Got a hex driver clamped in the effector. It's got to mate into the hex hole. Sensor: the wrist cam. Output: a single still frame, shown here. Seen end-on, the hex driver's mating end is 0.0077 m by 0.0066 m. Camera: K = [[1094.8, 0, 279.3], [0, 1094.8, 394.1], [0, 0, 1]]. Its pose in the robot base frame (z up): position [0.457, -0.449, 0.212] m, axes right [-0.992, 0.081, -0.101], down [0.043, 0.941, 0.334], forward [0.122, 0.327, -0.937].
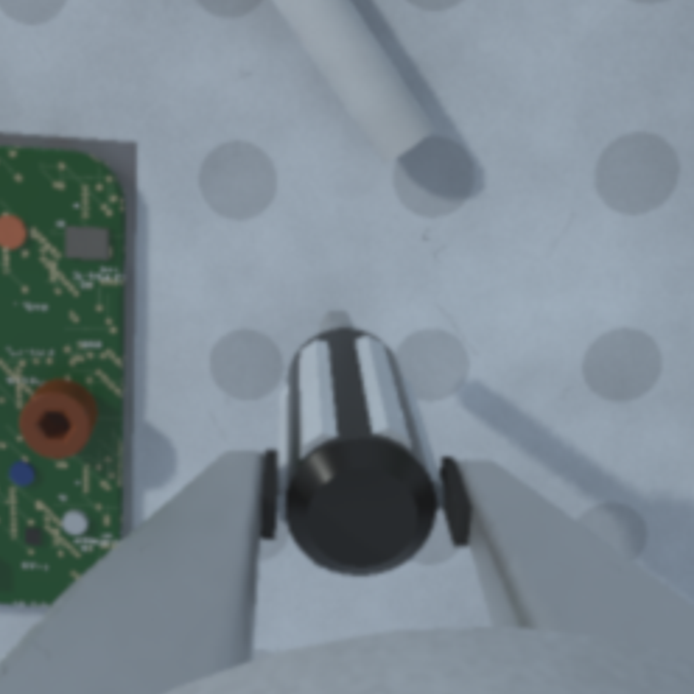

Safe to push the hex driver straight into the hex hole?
No. Shift the hex driver 54.2 mm left and 45.8 mm away from the camera. Then push it straight in.
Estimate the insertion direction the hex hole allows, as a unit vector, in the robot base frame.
[0.09, -0.01, -1.00]
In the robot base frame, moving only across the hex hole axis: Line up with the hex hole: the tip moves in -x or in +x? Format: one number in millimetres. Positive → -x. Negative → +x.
-66.6
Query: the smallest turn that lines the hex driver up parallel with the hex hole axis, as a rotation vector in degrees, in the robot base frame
[0, 0, 0]
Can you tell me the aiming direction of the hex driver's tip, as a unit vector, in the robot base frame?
[0.09, -0.01, -1.00]
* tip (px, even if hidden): (336, 325)
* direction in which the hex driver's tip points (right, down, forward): [0.01, -0.34, 0.94]
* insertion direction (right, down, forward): [0.01, -0.34, 0.94]
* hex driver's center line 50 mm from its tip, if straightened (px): (347, 408)
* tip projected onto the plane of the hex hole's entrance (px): (334, 307)
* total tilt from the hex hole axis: 0 deg
